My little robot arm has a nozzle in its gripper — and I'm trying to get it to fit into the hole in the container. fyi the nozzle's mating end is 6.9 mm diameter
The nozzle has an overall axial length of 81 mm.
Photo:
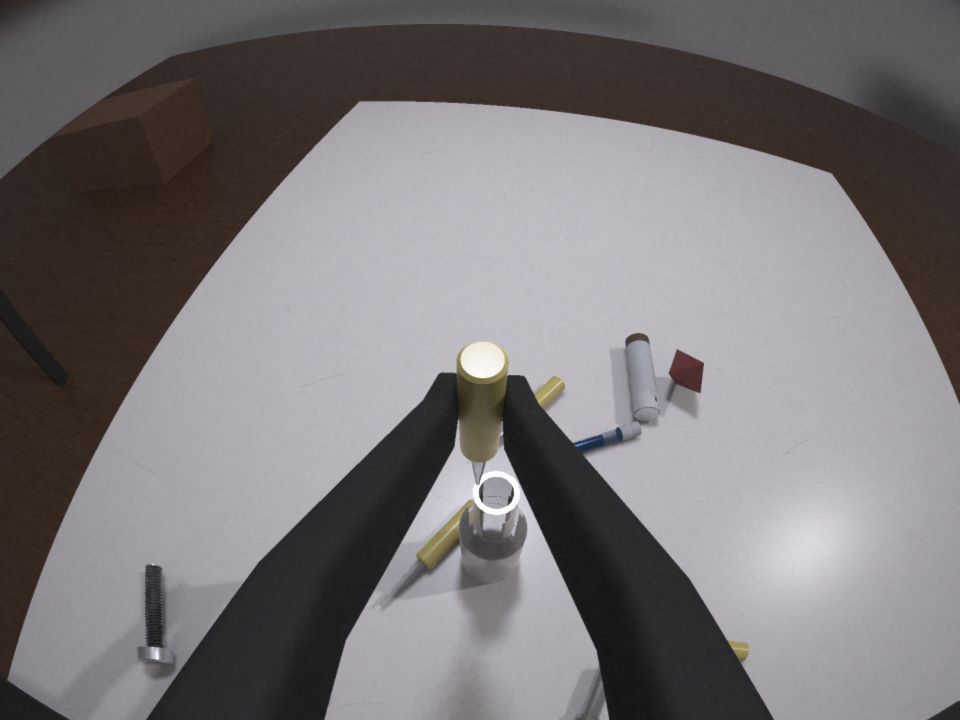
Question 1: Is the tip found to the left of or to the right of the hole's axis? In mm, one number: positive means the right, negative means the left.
-7.3
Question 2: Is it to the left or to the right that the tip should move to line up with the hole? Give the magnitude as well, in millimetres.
7.3 mm right
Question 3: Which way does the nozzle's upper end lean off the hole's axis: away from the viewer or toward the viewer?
Toward
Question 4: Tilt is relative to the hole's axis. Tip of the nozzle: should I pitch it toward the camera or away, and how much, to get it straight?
Toward, 3.6°
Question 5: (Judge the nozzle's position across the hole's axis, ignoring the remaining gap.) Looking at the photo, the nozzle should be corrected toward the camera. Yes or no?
No
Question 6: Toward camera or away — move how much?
1.0 mm away from the camera.
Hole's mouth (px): (496, 492)
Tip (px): (477, 483)
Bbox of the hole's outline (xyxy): [478, 476, 514, 509]
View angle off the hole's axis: 22.7°
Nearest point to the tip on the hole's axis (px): (497, 482)
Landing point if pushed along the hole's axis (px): (477, 494)
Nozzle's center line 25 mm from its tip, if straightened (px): (477, 453)
